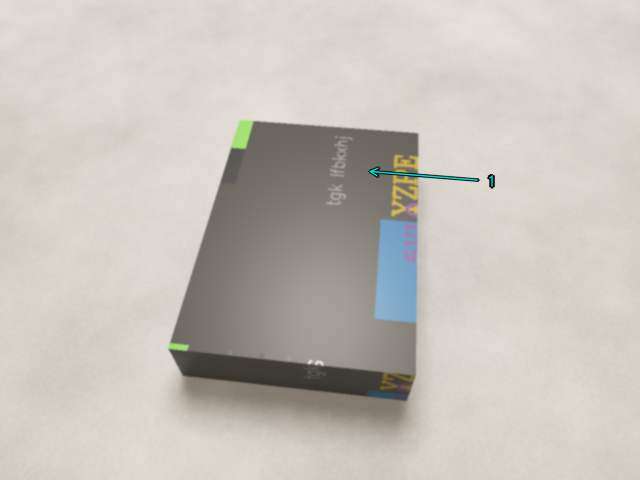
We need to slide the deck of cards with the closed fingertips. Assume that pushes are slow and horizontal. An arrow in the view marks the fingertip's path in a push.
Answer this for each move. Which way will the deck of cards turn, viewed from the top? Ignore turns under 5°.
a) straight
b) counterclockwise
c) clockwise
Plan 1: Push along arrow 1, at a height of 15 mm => b
